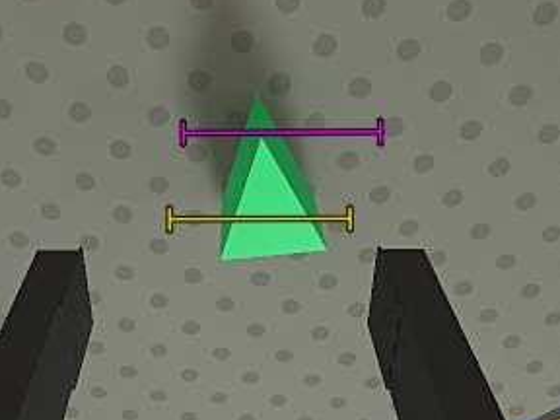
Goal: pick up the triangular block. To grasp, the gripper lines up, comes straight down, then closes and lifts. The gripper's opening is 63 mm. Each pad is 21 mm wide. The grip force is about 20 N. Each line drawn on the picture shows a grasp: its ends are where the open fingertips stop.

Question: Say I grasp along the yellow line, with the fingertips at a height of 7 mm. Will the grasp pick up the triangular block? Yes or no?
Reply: Yes
